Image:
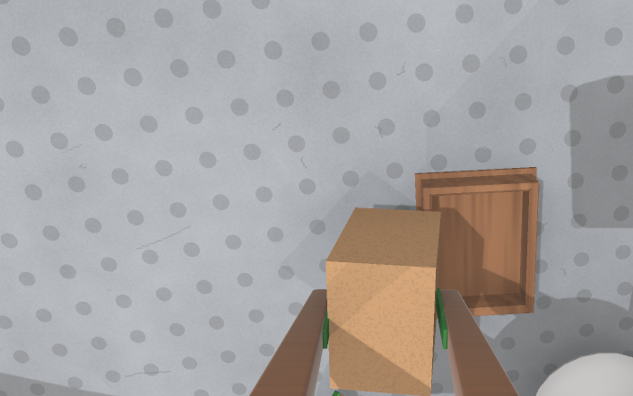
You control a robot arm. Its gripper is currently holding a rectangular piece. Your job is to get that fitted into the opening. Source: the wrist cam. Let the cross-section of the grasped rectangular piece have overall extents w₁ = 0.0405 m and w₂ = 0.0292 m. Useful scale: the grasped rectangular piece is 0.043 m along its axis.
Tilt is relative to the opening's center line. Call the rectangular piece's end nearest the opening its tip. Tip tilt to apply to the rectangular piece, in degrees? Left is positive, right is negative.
+7°

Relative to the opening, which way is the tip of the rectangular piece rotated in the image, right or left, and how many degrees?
Right, 7 degrees

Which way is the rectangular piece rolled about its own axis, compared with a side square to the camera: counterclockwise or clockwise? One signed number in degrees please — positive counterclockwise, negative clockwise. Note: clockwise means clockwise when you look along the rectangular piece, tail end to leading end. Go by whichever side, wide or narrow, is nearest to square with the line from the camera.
+12

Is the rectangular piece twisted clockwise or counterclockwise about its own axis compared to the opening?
clockwise

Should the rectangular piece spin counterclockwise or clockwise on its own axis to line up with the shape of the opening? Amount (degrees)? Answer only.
counterclockwise, 3°

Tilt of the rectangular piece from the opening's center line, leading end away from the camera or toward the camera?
away

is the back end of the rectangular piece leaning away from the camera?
no
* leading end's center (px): (397, 264)
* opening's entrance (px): (480, 253)
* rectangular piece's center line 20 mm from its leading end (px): (390, 291)
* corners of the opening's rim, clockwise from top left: (432, 197), (530, 191), (525, 306), (435, 311)
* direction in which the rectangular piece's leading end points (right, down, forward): [0.11, -0.32, 0.94]
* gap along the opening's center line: 5.5 mm
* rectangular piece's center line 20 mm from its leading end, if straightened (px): (398, 292)
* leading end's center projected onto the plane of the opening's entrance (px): (396, 257)
